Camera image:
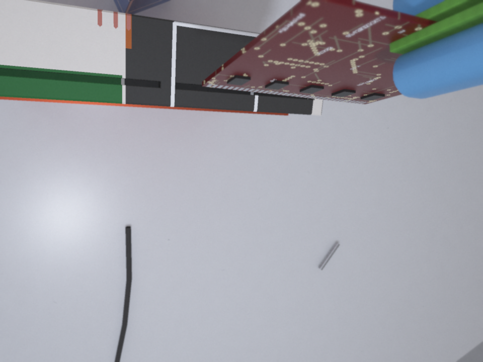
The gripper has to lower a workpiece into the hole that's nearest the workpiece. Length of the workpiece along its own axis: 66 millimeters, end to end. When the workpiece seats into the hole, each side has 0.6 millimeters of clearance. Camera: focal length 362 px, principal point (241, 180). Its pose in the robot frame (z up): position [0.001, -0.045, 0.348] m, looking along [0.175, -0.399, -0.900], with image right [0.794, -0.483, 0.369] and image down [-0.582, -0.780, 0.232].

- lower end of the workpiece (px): (292, 94)
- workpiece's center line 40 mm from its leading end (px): (366, 63)
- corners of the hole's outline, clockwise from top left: (176, 82), (314, 94), (313, 99), (176, 89)
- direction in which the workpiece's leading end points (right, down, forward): [-0.40, 0.00, 0.91]
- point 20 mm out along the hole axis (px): (268, 92)
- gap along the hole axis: 4.24 cm
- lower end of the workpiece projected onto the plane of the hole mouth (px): (249, 92)
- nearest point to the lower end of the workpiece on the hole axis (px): (293, 92)

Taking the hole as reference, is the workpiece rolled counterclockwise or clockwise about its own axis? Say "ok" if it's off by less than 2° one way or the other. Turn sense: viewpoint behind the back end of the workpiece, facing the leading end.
ok

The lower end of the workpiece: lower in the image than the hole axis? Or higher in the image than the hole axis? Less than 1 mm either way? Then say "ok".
ok

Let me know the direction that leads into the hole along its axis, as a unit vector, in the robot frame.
[0.00, 0.00, -1.00]

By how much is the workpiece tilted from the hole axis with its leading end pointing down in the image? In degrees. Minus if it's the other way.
13.3

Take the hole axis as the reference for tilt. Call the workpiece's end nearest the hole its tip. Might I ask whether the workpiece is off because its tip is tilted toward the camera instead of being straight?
Yes

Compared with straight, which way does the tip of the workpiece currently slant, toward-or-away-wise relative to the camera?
Toward the camera

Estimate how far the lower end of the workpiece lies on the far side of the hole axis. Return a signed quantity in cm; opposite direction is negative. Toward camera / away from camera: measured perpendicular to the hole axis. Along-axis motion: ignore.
-0.05

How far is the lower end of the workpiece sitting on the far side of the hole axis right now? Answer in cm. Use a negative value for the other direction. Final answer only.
-0.05

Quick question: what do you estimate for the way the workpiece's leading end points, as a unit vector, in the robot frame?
[-0.16, -0.17, -0.97]

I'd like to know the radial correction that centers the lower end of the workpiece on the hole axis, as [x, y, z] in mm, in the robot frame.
[0.7, 0.2, 0.0]
